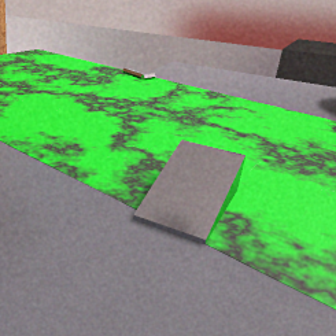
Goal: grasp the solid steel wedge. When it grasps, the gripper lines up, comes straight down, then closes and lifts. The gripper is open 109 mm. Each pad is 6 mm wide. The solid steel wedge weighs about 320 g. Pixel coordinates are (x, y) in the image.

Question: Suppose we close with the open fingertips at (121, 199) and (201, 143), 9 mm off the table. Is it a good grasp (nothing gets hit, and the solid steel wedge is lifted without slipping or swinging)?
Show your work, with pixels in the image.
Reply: Way in: clear.
The fingers overlap it by 16 mm from their tips.
They meet a corner or a slope.
That's too steep for friction to hold.
Answer: No.
